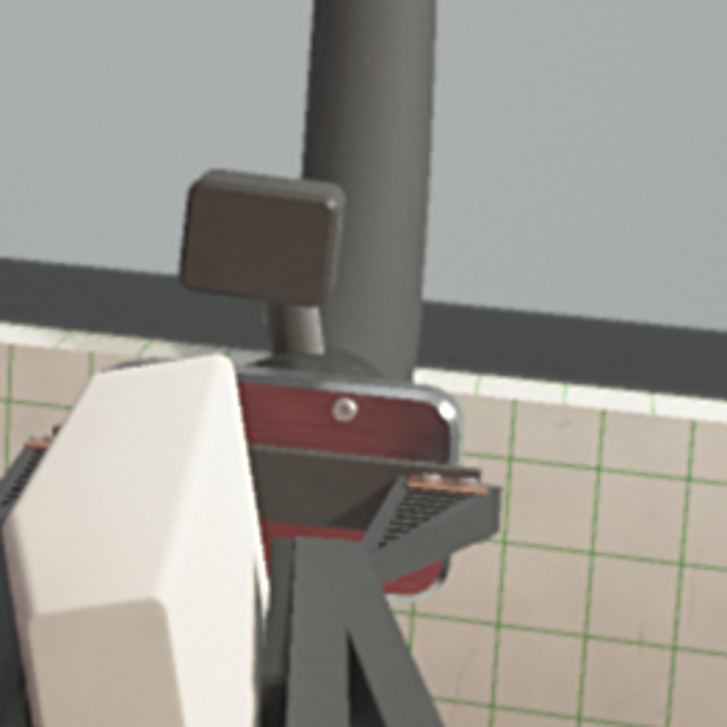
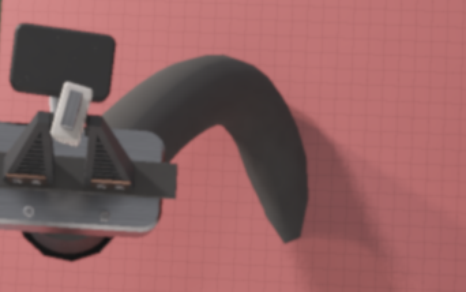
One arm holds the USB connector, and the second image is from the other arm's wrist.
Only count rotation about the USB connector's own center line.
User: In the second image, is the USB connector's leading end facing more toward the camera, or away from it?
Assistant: toward

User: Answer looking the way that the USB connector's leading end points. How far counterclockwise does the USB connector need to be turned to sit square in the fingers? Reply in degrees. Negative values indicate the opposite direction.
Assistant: -12
